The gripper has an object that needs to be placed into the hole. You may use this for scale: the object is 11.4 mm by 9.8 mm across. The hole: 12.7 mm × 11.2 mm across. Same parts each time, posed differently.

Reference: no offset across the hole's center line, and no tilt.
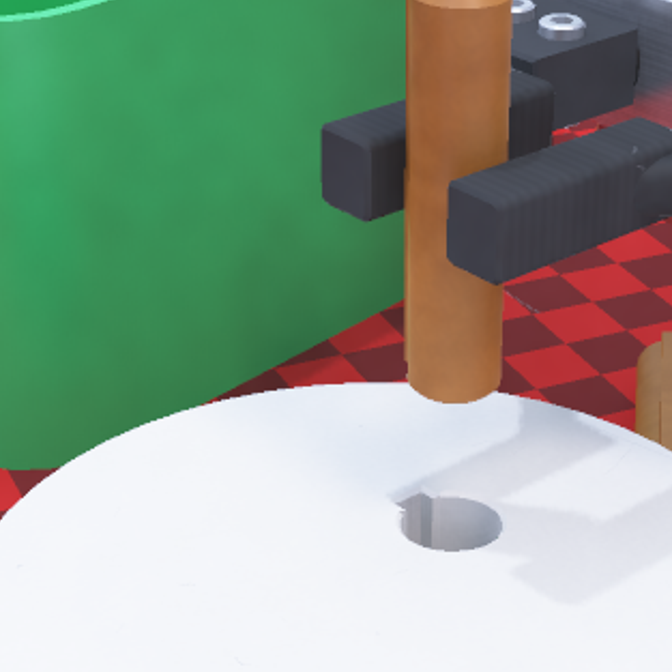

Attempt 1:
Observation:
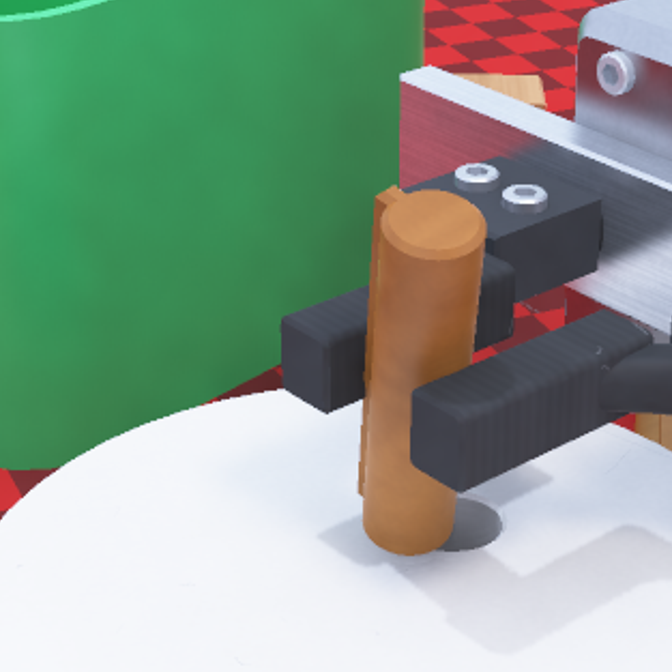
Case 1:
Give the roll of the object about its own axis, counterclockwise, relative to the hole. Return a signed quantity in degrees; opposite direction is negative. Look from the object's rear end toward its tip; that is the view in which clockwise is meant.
+5

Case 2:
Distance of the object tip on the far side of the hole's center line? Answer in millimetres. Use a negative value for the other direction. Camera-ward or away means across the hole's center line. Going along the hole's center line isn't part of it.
-3
